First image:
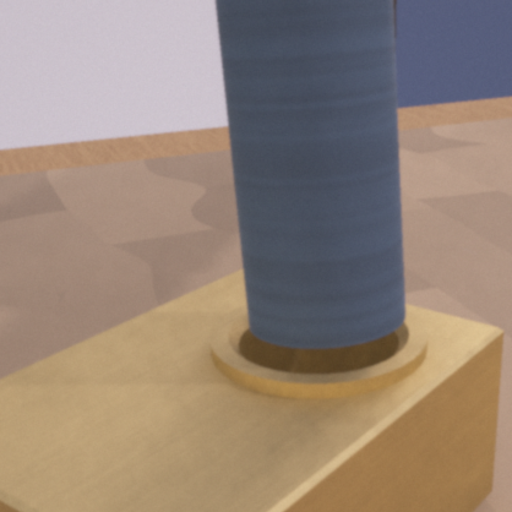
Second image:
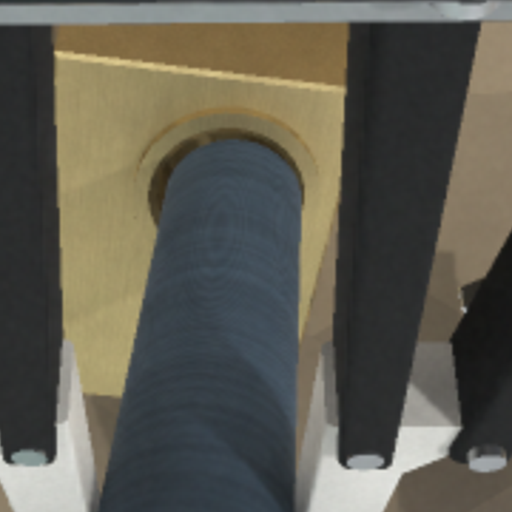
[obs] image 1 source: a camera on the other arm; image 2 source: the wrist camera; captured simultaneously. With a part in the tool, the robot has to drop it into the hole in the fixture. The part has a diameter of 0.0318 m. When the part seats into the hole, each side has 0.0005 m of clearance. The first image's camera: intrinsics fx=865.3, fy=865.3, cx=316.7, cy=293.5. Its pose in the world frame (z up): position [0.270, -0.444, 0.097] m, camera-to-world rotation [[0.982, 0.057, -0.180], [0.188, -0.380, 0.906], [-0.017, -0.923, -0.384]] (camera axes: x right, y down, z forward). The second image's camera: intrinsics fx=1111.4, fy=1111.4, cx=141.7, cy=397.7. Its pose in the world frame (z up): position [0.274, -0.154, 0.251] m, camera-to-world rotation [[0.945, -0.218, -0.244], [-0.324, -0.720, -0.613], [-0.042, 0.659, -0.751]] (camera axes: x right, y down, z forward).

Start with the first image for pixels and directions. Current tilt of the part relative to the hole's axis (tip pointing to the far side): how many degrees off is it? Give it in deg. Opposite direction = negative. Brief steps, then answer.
If it were straight, the part would be seen about 66° from end-on
It's seen about 69° from end-on
Its back end leans 69 - 66 = 3° to the far side, so its tip points to the near side
Final answer: -3
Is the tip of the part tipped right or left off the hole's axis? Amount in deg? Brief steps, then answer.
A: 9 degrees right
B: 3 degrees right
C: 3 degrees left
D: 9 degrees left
Tip at (327, 318)
50 mm back along its center line: (308, 63)
If it were straight, that would be at (323, 64)
The difference has a component of 15.2 px left
At about 5.5 px/mm, that's 15.2 / 5.5 = 2.8 mm
Its back end leans asin(2.8 / 50) = 3° that way, so its tip points right
Final answer: B
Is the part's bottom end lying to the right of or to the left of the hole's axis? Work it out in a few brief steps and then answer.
Tip at (327, 318), hole at (318, 332)
Gap along the axis ≈ 3.0 mm
Pushed straight in, it lands at (327, 331)
Its miss has a component of 8.8 px right
Scale that way ≈ 4.91 px/mm
Offset = 8.8 / 4.91 = 1.8 mm
Final answer: Right
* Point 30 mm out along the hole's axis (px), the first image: (316, 189)
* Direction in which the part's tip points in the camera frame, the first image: [0.07, 0.94, 0.32]
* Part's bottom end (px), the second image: (232, 202)
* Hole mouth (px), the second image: (226, 198)
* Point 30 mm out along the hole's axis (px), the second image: (228, 271)
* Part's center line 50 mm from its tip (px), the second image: (218, 327)
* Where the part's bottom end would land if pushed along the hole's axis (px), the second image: (232, 195)
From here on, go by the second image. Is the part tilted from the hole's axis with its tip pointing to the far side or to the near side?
Far side
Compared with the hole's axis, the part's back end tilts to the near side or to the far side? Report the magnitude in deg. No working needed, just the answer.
Near side, 2 degrees
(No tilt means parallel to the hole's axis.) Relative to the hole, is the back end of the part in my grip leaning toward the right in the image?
No
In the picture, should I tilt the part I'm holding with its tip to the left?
Yes
